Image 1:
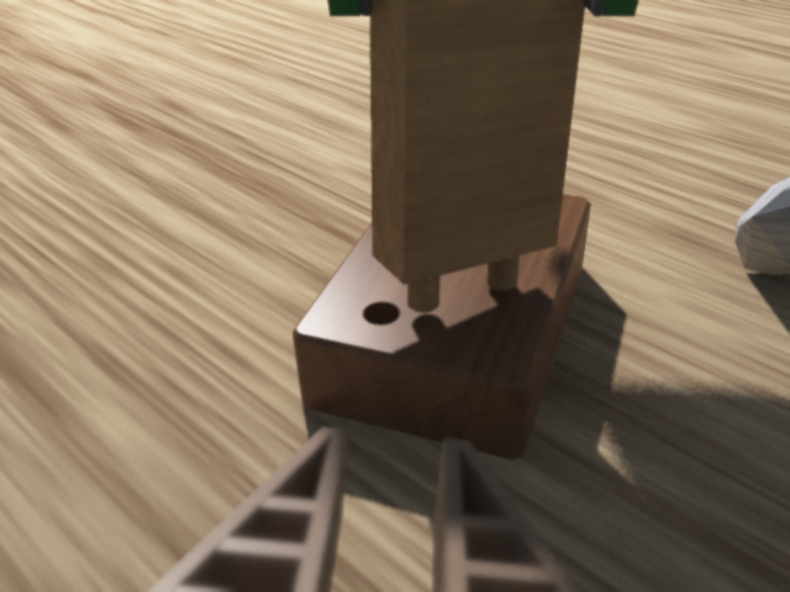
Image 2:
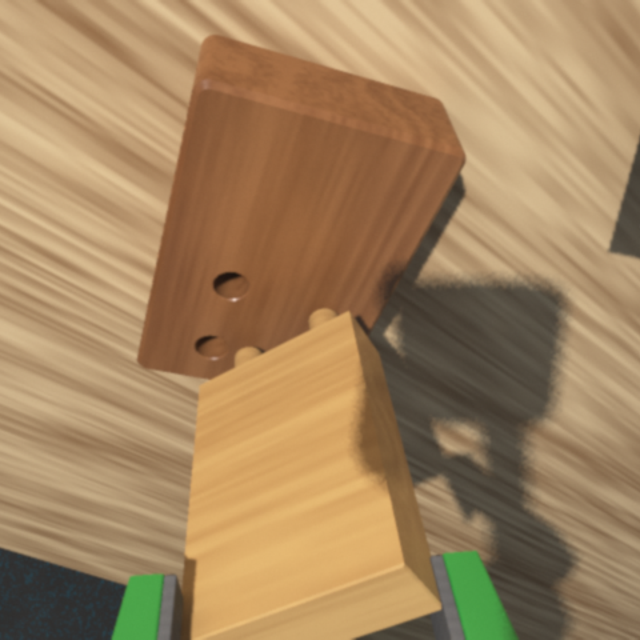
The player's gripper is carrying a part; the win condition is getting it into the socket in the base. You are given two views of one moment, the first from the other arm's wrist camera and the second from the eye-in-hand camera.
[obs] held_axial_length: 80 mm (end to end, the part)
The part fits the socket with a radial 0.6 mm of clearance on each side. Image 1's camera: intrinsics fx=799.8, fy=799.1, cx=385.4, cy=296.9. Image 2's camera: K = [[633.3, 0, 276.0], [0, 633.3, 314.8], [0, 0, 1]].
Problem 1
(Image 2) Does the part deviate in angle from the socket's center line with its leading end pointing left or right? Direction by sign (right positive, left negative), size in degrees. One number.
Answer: -1
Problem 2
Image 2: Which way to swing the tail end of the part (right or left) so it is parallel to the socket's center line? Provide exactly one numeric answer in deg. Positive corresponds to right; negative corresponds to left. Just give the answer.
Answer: -1
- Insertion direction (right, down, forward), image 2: [-0.01, -0.69, 0.72]
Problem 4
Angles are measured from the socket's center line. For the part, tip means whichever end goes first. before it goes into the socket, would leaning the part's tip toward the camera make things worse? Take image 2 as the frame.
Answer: no
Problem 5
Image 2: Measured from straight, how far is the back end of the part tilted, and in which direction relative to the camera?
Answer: 7°, toward the camera
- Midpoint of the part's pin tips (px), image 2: (285, 338)
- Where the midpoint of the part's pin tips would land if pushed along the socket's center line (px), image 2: (285, 333)
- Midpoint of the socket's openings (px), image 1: (397, 286)
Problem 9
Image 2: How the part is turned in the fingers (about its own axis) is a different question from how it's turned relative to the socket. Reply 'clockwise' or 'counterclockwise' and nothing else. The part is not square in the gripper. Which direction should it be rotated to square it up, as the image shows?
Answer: clockwise
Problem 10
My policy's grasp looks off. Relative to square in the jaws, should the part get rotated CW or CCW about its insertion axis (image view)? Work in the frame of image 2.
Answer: CW
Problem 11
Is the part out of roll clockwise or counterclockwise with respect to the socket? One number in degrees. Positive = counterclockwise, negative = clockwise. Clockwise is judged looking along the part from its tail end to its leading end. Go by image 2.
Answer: -42
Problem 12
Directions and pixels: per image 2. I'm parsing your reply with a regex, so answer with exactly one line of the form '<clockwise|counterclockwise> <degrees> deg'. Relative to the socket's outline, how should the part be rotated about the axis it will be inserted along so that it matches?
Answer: counterclockwise 42 deg
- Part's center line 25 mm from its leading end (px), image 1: (468, 205)
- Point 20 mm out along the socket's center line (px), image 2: (216, 374)
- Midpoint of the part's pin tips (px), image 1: (463, 294)
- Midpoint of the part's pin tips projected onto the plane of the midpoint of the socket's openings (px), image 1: (463, 301)
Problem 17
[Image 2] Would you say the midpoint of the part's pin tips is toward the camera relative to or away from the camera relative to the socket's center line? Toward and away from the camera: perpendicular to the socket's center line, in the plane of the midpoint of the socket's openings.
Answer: Away
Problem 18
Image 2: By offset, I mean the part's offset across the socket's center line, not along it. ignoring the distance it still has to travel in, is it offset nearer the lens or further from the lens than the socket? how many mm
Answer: further from the lens, 5 mm
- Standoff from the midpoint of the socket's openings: 2 mm
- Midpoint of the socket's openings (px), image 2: (220, 318)
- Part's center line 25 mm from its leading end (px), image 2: (290, 403)
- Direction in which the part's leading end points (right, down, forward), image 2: [-0.04, -0.60, 0.80]
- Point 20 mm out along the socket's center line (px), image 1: (395, 223)
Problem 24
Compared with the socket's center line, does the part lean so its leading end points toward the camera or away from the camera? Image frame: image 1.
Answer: Toward
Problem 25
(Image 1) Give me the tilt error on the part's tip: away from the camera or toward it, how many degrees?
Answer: Toward the camera, 7°
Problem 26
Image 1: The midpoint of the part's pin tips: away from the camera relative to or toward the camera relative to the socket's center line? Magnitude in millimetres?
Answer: Toward, 6 mm
